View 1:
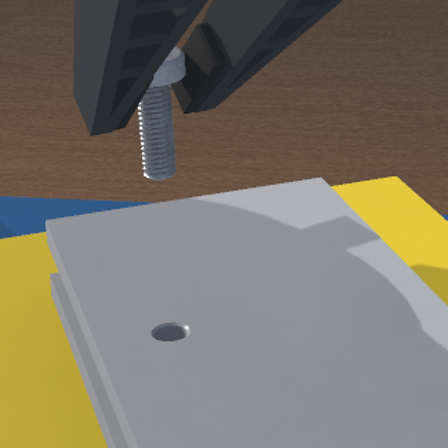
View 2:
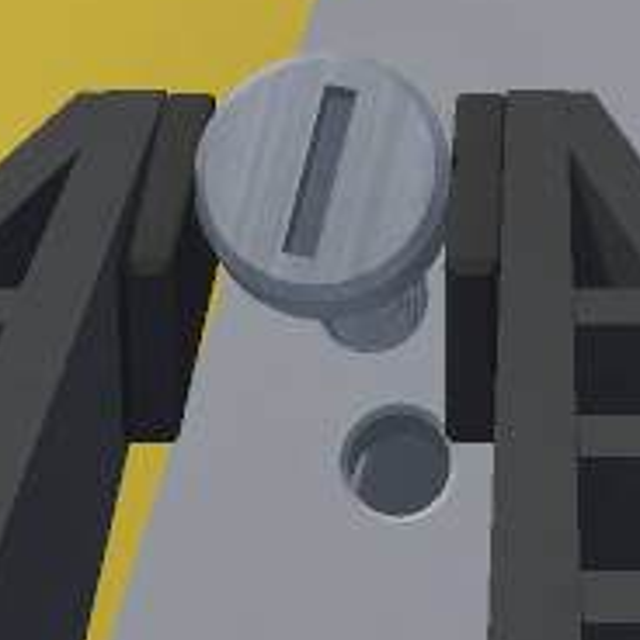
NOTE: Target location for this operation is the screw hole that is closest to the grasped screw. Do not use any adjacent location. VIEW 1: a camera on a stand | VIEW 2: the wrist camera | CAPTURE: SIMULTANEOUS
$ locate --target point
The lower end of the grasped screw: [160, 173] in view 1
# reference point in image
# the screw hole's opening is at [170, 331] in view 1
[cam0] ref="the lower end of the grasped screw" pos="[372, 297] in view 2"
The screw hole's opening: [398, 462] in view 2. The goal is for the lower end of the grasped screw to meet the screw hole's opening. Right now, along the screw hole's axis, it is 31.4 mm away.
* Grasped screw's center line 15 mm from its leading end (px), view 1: [154, 95]
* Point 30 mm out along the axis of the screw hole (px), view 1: [162, 182]
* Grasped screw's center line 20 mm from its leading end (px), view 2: [327, 188]
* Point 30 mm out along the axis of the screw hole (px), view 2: [373, 321]
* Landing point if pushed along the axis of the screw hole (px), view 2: [398, 449]
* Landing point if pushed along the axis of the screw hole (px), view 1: [168, 330]
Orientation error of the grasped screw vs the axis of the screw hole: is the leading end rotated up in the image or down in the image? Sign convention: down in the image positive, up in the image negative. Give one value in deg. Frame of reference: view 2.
-2.6
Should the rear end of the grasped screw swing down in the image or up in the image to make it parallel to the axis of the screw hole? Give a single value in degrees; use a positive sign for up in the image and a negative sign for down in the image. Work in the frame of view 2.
2.6
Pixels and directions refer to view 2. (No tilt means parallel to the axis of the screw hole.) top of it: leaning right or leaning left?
left
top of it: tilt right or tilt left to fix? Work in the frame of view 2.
right
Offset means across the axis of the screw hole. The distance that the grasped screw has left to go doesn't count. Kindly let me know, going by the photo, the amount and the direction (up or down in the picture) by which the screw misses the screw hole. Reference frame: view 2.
Up, 1 mm
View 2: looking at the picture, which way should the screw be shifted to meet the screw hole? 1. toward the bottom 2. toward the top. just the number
1
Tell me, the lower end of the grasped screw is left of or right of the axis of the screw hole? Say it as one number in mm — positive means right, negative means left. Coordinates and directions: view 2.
0
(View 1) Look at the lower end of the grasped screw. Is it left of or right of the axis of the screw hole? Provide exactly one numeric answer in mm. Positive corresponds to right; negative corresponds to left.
0
